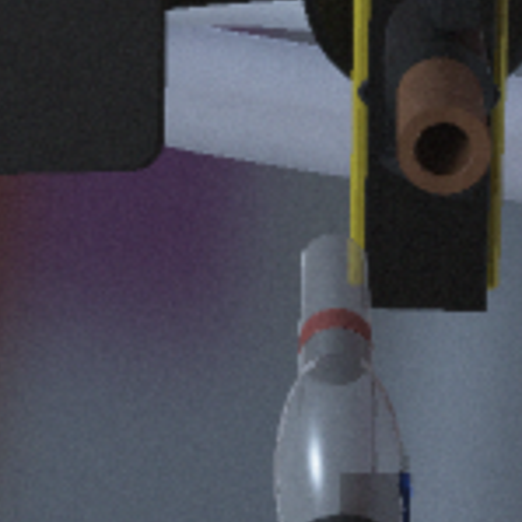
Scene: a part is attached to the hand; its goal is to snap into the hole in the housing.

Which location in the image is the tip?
(333, 259)
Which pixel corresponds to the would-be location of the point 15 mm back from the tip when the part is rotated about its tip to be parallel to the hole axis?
(325, 348)
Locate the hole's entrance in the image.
(444, 150)
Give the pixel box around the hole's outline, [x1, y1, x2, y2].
[416, 123, 472, 176]
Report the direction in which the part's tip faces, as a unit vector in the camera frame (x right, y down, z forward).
[-0.02, -0.43, 0.90]
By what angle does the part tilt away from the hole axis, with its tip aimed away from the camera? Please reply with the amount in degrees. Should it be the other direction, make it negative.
-10
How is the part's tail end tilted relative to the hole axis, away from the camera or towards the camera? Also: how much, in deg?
10° away
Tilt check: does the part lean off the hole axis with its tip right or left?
left
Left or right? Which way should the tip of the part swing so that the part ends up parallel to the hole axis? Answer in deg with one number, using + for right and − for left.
3
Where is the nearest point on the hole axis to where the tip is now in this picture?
(456, 288)
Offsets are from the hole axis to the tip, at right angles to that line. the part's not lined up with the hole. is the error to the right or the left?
to the left
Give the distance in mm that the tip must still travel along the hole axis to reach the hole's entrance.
31.8 mm
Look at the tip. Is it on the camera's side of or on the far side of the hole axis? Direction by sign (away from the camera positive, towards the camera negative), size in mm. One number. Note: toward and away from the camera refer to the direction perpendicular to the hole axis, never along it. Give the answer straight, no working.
-2.6
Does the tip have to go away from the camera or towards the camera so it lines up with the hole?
away
